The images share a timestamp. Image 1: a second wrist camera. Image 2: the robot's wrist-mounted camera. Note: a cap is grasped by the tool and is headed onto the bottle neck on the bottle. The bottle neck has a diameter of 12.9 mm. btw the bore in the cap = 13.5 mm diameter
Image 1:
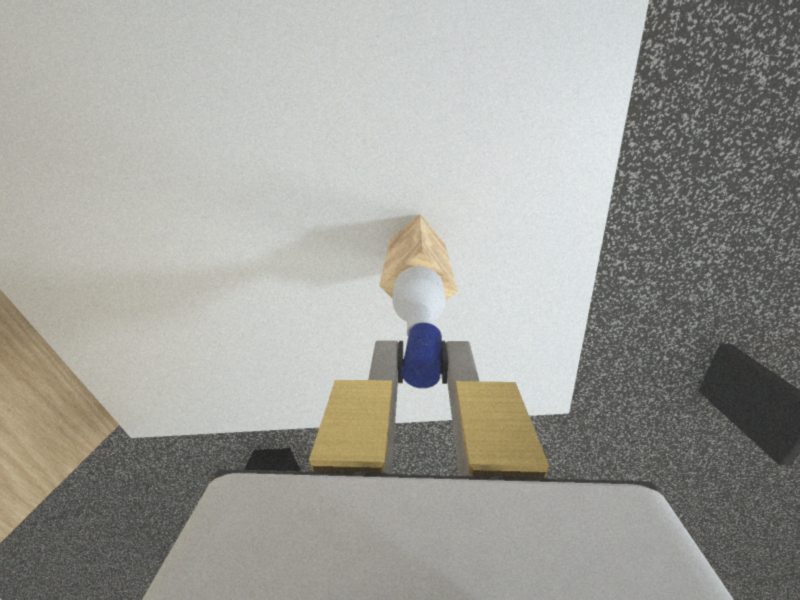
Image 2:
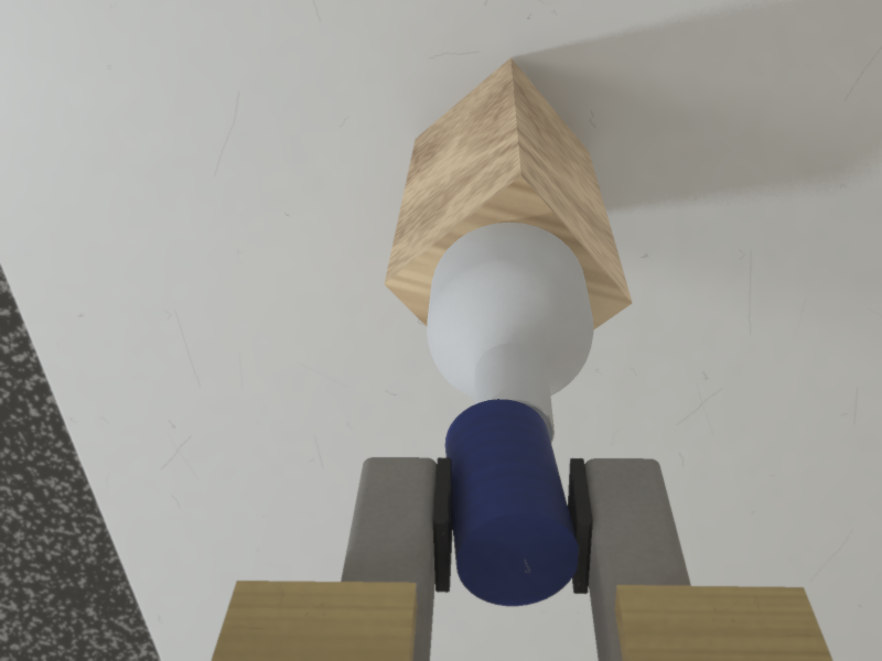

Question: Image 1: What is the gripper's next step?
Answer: Tilt the cap's back end 5° right, pivoting on its leading end. Move the cap 2.7 mm left. Then slide it straight on.
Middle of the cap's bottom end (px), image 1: [425, 336]
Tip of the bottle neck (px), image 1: [419, 333]
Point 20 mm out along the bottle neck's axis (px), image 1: [420, 359]
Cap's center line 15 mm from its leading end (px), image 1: [422, 355]
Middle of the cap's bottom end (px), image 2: [496, 441]
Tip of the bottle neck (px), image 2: [513, 434]
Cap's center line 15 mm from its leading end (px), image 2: [507, 503]
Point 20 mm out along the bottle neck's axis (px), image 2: [517, 517]
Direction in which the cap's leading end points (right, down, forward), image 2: [-0.05, -0.49, 0.87]
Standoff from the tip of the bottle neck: 2.1 mm
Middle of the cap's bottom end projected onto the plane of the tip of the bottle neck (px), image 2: [496, 433]
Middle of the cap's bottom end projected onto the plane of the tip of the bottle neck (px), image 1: [424, 333]
